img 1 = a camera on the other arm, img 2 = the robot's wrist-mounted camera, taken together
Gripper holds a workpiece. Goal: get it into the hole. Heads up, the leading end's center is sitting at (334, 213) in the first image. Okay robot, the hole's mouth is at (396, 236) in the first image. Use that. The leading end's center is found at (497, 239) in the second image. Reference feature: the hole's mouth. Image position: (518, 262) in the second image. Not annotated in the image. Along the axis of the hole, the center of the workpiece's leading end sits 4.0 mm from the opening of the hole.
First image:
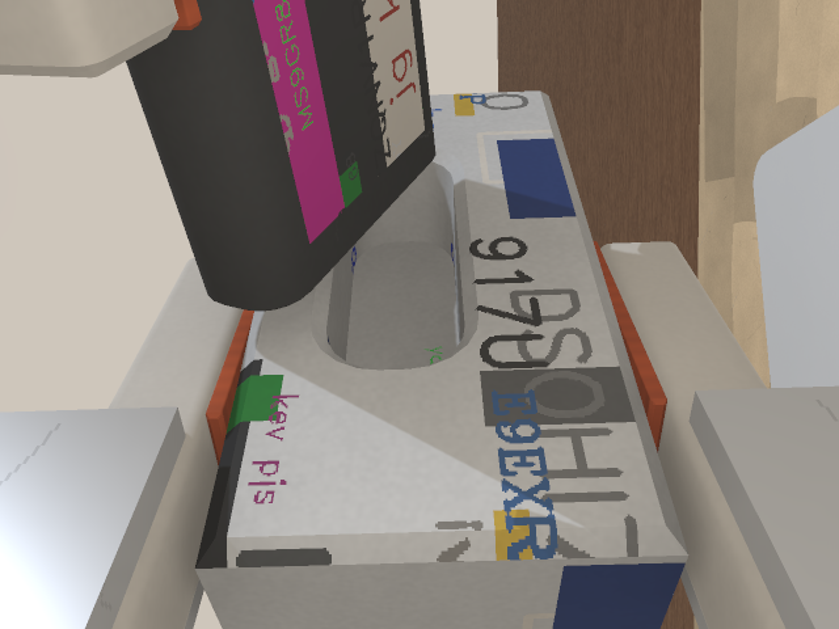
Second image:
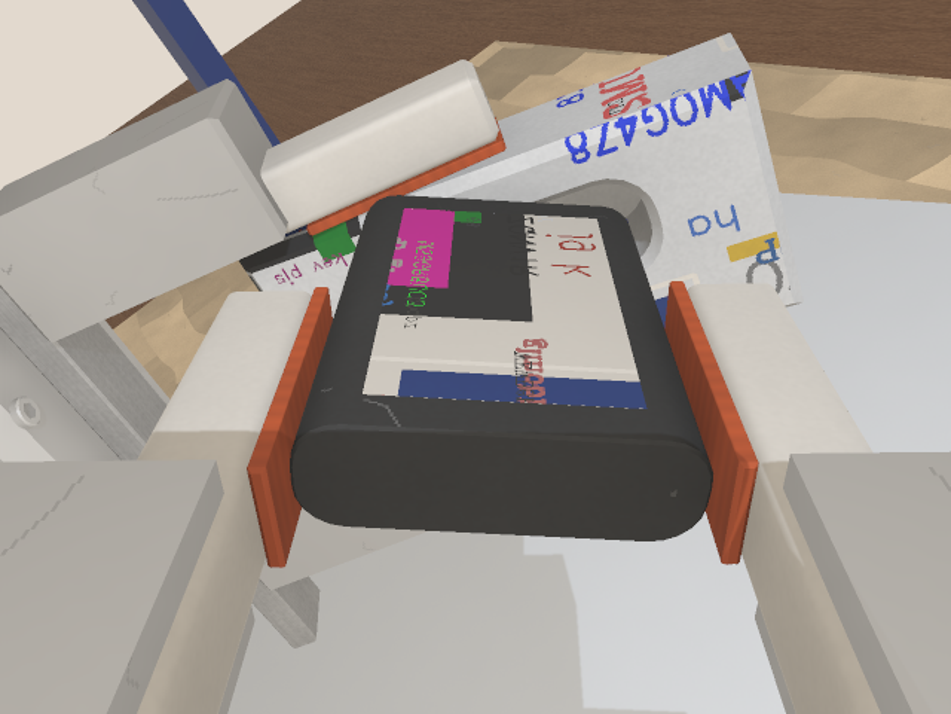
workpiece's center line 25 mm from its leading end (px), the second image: (498, 325)
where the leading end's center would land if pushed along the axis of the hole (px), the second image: (498, 225)
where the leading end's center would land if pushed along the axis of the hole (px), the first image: (337, 240)
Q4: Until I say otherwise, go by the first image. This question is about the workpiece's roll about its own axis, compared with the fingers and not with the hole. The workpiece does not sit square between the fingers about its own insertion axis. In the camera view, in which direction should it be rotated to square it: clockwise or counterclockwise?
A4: Counterclockwise
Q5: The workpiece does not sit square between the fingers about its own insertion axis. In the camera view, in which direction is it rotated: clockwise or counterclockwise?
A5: Clockwise
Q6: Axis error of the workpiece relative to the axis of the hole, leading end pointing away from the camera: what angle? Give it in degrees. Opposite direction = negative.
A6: -5
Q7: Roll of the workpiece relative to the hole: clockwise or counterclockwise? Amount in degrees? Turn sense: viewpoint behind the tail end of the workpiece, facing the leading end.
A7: 26° clockwise
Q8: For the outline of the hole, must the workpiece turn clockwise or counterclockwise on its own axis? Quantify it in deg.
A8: 26° counterclockwise
